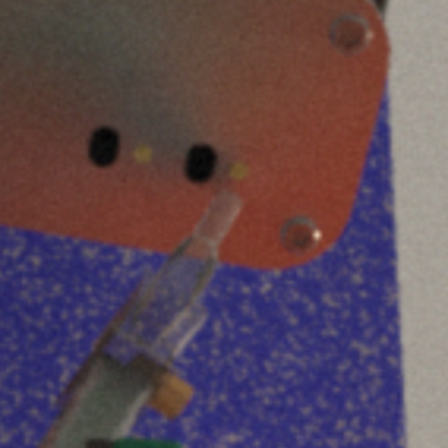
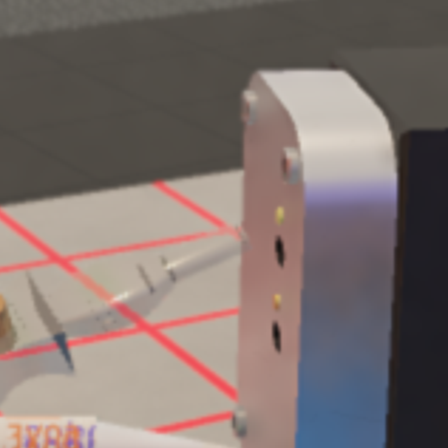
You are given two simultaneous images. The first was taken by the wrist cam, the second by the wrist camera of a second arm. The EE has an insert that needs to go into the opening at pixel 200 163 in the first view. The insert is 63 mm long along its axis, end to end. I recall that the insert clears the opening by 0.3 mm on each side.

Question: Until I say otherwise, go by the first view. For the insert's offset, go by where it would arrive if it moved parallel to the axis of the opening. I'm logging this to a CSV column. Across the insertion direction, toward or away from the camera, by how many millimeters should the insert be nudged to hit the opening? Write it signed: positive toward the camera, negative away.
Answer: 3.4
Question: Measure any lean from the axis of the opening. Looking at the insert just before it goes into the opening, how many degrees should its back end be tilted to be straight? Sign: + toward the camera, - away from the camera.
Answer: +6°
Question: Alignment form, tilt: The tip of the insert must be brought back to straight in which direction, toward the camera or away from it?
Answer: The tip must be brought back 6° away from the camera.
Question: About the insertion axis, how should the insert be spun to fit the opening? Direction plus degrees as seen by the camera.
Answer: CCW 20°
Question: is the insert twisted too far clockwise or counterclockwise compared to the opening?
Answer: clockwise
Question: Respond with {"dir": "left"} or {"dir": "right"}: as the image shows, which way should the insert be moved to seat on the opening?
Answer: {"dir": "left"}
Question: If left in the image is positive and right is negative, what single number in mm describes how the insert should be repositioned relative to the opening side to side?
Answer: +2.5 mm
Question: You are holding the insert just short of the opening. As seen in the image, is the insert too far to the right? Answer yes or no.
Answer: Yes
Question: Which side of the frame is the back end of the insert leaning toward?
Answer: Left
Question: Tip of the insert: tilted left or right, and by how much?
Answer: Right by 20°
